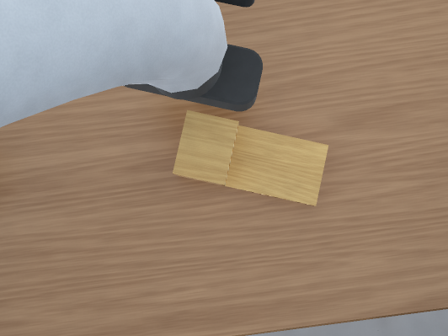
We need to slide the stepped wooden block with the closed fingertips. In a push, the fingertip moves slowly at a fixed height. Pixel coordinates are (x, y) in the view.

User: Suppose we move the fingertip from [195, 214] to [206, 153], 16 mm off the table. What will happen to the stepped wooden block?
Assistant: It slides, and turns clockwise by about 20° (seen from above).
